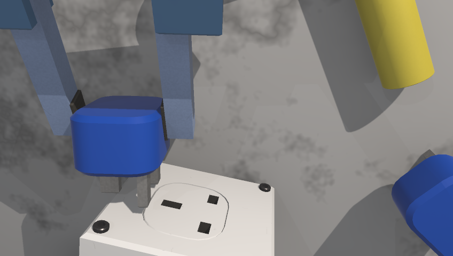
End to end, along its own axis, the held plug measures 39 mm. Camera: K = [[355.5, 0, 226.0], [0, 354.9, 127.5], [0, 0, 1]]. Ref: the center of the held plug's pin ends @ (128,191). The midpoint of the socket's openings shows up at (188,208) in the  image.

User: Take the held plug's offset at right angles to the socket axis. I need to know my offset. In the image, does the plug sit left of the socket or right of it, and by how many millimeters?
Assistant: Left of it, 26.6 mm
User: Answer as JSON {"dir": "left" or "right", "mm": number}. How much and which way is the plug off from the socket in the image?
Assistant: {"dir": "left", "mm": 26.6}
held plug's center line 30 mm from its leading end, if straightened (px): (133,129)
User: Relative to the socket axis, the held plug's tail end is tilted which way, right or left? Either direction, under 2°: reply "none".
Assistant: left
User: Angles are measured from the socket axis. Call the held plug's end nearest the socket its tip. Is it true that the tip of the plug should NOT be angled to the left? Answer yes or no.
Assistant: no
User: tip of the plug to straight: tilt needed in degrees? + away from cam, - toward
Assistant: +6°
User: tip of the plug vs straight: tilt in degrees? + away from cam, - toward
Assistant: -6°
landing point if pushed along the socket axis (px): (128,197)
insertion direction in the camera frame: [-0.17, 0.92, 0.36]
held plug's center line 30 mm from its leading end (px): (125,125)
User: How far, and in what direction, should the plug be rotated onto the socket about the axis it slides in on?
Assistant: 7 degrees clockwise
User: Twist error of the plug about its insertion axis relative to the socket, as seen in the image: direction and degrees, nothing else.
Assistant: counterclockwise 7°
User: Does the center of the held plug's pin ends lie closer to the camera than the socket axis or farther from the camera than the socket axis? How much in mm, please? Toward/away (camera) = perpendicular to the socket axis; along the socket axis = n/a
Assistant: farther, 4.5 mm
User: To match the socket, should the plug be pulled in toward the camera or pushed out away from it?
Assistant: Pulled in
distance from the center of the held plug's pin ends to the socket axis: 27.0 mm
